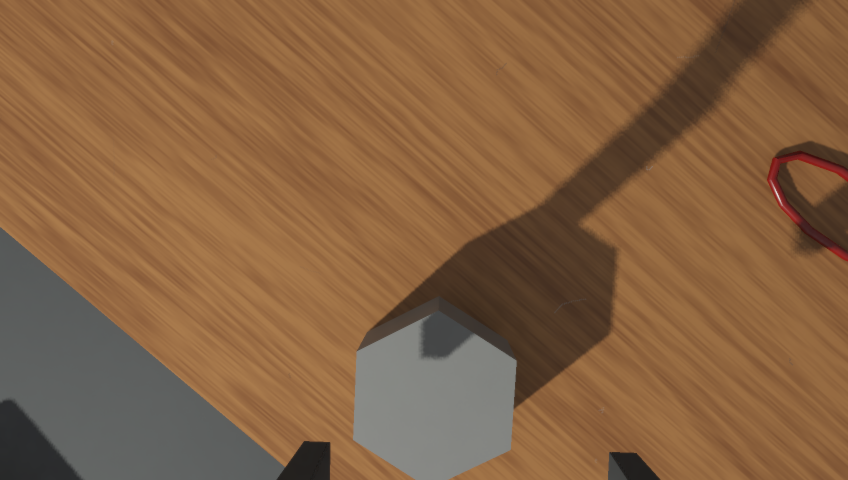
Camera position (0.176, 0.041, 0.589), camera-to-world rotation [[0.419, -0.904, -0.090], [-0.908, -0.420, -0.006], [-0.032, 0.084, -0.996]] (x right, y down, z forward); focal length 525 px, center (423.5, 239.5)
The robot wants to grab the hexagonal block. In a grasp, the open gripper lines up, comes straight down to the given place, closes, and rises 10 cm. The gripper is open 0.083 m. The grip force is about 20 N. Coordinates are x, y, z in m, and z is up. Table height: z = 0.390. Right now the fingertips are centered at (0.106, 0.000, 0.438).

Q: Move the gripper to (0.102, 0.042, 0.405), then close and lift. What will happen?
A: A finger hits the hexagonal block on the way in.

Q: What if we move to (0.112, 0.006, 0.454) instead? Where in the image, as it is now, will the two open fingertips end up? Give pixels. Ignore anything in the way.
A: (306, 464) and (616, 475)

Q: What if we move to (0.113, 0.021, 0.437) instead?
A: (276, 410) and (553, 419)
